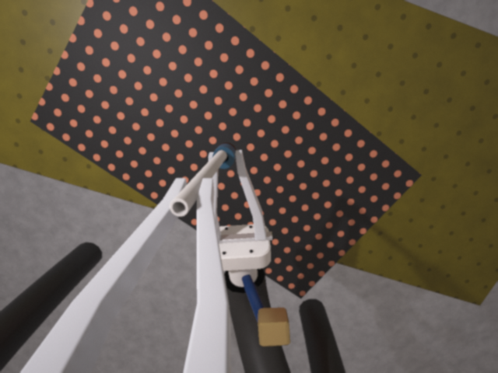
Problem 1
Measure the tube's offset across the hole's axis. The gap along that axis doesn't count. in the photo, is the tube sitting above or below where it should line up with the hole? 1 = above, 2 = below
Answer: 1
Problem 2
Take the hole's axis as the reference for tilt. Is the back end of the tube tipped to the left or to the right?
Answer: left
